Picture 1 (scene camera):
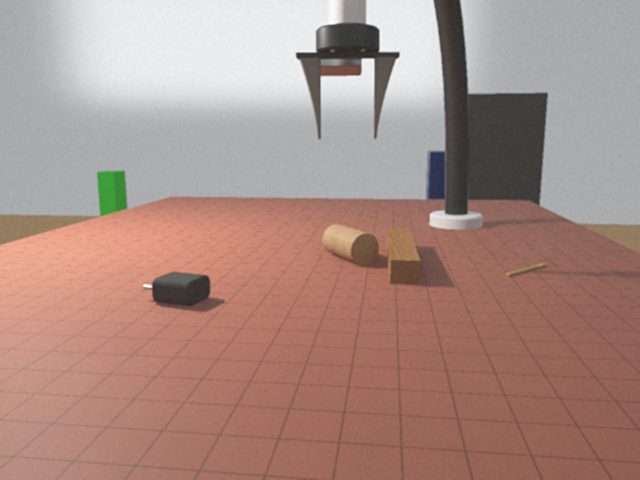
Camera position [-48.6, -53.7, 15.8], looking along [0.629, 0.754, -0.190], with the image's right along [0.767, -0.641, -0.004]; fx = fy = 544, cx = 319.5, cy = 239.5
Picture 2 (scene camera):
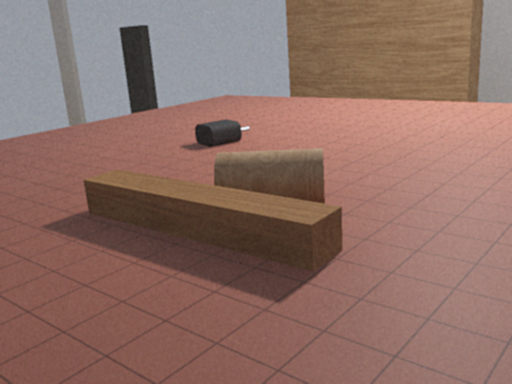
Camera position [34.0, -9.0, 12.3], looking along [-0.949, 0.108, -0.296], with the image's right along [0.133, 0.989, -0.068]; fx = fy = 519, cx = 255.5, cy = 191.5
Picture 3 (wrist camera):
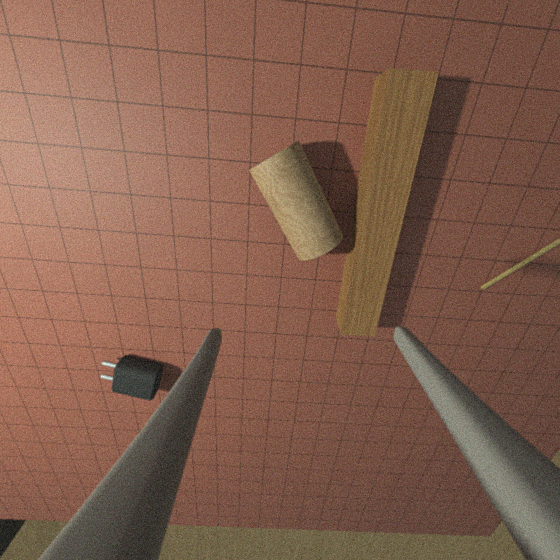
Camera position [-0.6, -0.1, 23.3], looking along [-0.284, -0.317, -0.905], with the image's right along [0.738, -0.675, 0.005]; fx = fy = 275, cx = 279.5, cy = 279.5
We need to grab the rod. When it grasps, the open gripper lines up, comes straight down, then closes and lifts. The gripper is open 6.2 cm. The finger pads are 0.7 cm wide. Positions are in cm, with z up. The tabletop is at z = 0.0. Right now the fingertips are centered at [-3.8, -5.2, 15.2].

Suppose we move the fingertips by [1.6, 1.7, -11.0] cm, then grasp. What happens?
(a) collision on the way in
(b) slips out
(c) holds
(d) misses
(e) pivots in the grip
d

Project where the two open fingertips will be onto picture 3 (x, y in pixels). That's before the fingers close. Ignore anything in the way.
[249, 209] and [340, 208]

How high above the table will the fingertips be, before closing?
4.3 cm

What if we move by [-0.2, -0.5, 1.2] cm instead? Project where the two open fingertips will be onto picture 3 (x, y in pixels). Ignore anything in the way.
[222, 368] and [411, 366]

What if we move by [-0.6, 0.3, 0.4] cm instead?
[201, 345] and [380, 343]

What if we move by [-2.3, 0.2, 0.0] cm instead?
[177, 364] and [340, 363]
